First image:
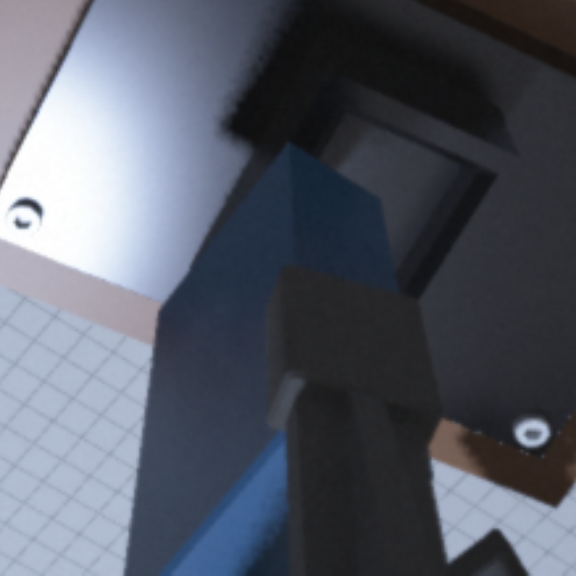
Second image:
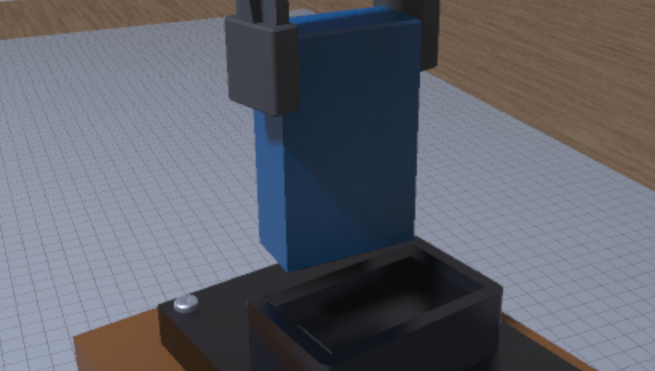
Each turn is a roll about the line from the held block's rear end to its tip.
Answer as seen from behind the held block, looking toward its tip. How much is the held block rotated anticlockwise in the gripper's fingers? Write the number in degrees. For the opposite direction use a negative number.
-16
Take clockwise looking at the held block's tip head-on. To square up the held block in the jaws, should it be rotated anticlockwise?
No
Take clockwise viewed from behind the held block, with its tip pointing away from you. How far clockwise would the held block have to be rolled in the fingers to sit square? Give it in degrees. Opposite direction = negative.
-16
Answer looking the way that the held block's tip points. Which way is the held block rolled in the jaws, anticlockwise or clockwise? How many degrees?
Clockwise, 16 degrees
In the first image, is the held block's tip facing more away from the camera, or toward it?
Away
